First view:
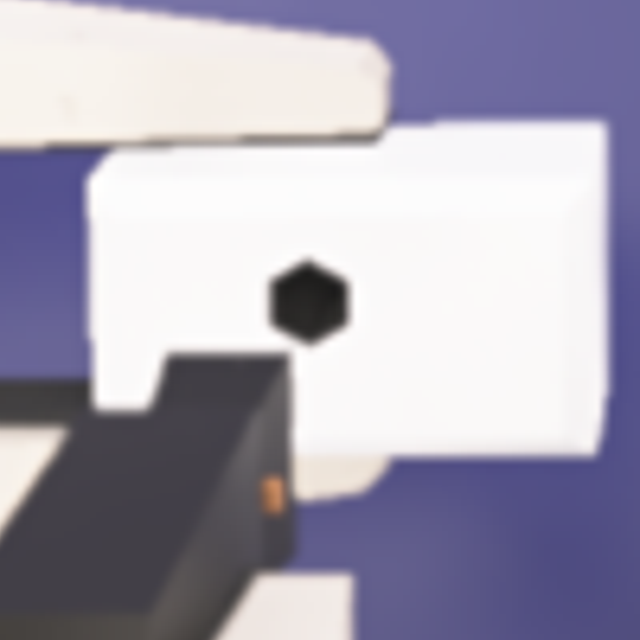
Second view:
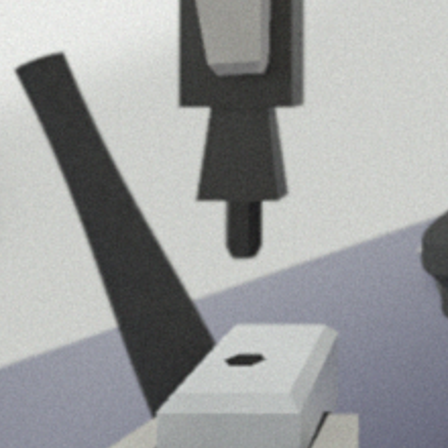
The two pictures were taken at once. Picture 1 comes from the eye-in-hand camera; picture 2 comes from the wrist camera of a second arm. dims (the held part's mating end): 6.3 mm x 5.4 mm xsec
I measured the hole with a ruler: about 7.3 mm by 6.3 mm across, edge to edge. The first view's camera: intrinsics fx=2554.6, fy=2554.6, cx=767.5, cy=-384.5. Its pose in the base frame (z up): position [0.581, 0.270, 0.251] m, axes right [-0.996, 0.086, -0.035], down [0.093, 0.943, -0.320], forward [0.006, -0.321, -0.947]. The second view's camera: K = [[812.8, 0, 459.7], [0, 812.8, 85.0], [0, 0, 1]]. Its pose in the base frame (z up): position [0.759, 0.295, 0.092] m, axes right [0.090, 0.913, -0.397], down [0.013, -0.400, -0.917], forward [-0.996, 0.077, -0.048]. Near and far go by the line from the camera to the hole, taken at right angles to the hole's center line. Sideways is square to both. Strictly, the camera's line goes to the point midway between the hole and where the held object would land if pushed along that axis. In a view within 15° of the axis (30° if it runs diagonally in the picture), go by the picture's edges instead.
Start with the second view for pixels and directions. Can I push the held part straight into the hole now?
Yes. It's lined up and straight, so slide it straight in.
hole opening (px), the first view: [308, 303]
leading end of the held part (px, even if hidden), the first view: [263, 390]
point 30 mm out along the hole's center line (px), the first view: [223, 472]
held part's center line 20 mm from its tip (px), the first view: [195, 521]
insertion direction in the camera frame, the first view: [0.00, -0.08, 1.00]
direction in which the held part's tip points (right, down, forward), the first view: [0.01, -0.09, 1.00]
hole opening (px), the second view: [245, 359]
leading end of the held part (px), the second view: [243, 257]
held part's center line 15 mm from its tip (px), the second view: [243, 167]
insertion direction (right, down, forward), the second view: [0.00, 1.00, 0.01]
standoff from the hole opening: 17.2 mm
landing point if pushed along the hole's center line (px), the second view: [243, 359]
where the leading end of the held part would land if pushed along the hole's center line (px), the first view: [308, 300]
